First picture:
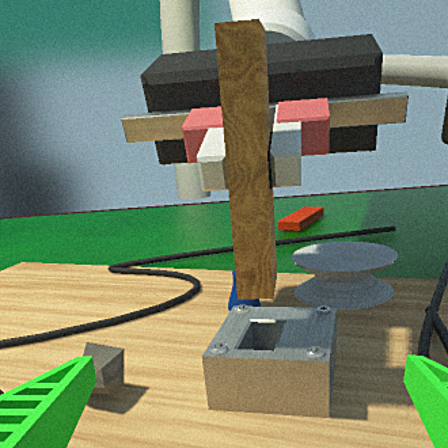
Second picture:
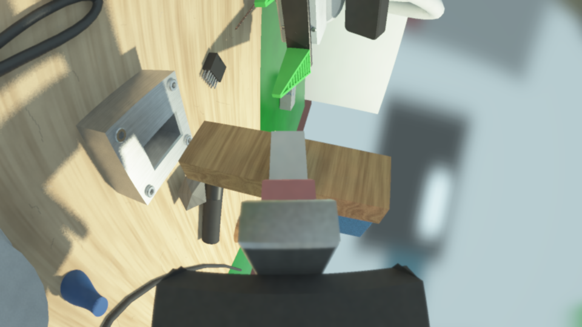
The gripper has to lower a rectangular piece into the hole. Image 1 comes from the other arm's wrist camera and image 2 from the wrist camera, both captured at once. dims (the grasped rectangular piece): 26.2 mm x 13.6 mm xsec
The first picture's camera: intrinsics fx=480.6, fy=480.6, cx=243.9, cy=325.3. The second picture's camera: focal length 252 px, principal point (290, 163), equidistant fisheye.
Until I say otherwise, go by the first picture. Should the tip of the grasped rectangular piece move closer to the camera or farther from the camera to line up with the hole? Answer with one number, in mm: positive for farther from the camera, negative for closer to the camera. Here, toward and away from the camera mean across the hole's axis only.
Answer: -1.0
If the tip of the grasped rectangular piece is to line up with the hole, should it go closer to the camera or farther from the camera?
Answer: closer
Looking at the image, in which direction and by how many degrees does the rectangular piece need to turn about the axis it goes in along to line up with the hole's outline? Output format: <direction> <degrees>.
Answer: clockwise 6
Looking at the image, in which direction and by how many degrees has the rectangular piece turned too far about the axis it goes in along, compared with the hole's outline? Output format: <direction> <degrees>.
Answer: counterclockwise 6
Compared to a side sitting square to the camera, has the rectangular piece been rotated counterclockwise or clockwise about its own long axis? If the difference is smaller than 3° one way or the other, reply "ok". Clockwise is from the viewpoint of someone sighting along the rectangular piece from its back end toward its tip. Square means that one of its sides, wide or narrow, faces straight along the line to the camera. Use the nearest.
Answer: clockwise
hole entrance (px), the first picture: (261, 333)
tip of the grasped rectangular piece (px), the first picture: (258, 286)
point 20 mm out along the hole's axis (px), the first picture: (258, 288)
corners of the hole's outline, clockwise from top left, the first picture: (251, 319), (284, 320), (273, 349), (236, 348)
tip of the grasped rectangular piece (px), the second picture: (195, 148)
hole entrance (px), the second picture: (165, 140)
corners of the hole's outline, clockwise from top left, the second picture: (175, 113), (182, 134), (155, 168), (144, 147)
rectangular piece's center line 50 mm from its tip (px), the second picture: (296, 170)
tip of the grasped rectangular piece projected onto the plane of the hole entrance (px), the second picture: (164, 141)
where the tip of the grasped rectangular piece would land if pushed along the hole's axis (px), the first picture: (261, 332)
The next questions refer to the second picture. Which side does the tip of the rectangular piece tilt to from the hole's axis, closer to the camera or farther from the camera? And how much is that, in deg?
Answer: 0°
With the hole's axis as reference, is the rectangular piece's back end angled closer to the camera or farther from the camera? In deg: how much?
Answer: 0°
